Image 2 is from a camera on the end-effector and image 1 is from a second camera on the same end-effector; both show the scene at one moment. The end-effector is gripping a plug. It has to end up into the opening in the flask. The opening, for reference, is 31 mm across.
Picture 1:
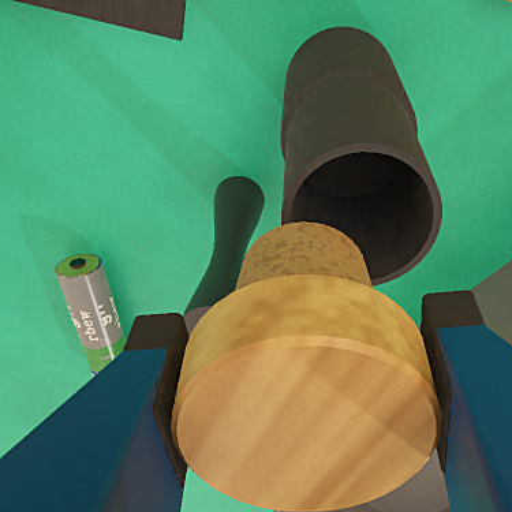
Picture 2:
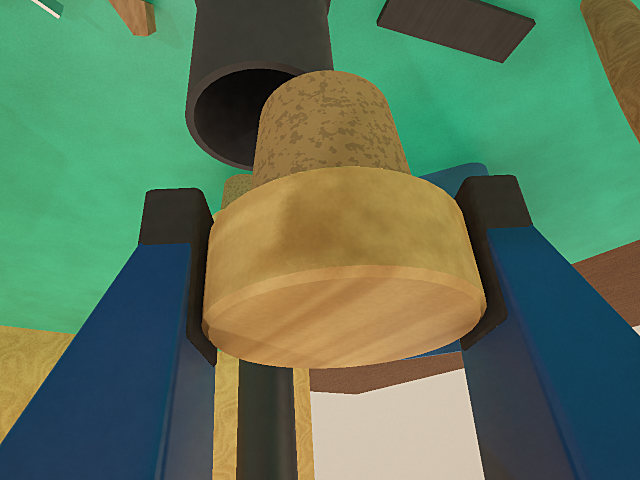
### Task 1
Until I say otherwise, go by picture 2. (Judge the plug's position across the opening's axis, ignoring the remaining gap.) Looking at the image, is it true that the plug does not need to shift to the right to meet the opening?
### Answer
Yes
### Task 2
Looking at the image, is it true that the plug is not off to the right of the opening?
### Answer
No
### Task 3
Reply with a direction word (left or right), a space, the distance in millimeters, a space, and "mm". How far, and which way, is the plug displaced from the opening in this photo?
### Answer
right 13.2 mm
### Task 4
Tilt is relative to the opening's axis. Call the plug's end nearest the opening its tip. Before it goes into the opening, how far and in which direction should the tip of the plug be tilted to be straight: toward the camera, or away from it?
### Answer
2° toward the camera
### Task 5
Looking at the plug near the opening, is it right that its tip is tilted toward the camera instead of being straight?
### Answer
No
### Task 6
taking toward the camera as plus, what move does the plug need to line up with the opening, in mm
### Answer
-7.6 mm
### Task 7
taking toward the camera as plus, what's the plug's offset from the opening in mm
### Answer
+7.6 mm
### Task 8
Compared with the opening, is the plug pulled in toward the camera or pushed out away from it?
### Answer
Pulled in
